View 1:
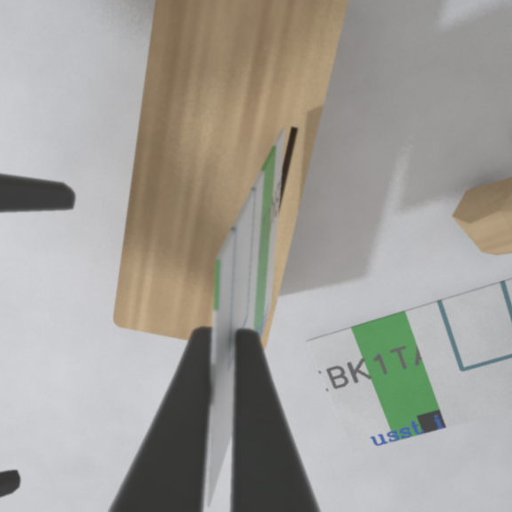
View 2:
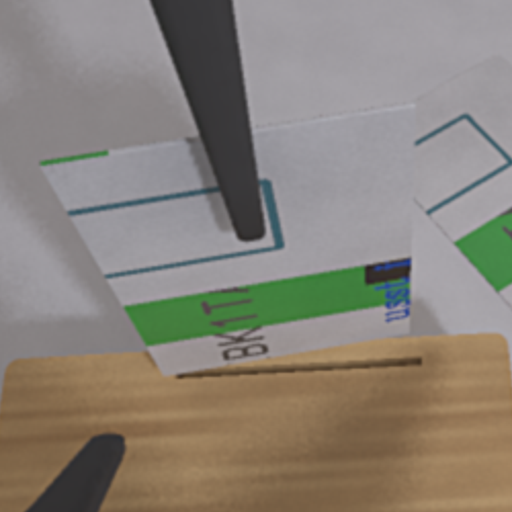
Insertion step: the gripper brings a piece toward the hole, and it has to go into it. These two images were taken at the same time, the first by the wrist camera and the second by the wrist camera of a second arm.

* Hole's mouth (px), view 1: [274, 217]
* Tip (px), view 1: [276, 220]
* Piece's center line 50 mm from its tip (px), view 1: [246, 302]
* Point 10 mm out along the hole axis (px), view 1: [274, 230]
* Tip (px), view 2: [287, 353]
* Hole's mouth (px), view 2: [298, 367]
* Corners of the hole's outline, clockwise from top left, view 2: [176, 370], [420, 356], [421, 365], [176, 378]
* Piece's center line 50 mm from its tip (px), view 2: [259, 248]
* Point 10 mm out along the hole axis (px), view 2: [293, 346]
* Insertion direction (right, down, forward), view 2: [0.02, 0.49, 0.87]
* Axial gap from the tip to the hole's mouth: 6.7 mm
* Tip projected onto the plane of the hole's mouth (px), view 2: [290, 367]
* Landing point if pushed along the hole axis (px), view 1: [276, 211]

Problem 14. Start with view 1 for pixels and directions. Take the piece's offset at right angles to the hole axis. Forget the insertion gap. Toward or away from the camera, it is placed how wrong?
Too much toward the camera

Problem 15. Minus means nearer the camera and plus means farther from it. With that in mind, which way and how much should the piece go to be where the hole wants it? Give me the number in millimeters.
+1.7 mm

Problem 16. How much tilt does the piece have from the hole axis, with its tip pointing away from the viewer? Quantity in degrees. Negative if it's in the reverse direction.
0

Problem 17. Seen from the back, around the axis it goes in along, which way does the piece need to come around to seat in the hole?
Clockwise

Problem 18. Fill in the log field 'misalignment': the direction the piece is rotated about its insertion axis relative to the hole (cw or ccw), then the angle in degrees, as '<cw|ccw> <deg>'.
ccw 8
